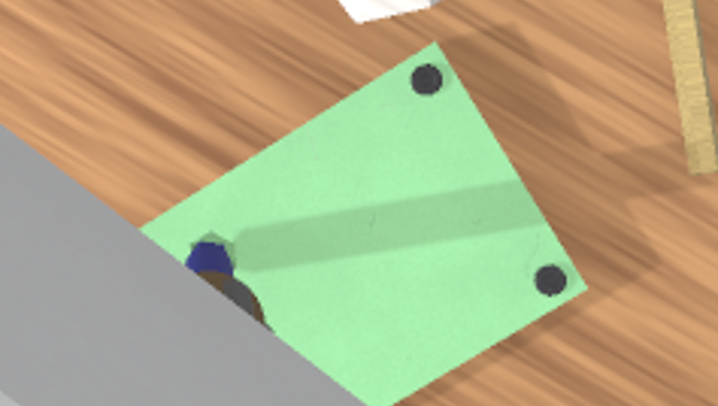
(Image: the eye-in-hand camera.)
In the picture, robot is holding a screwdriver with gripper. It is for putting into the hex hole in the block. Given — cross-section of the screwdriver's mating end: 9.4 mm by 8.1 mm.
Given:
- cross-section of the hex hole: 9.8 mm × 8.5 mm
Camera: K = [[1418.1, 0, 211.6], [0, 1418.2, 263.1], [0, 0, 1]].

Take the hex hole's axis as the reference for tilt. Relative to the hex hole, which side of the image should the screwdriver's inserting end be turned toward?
Right
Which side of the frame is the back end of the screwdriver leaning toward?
Right
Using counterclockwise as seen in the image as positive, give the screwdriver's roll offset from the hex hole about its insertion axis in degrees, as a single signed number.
19
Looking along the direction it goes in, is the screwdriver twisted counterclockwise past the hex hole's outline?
Yes.
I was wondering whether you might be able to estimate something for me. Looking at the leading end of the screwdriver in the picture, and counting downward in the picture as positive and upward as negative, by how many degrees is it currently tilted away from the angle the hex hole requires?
-3°
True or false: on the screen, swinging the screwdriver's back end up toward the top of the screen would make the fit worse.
False
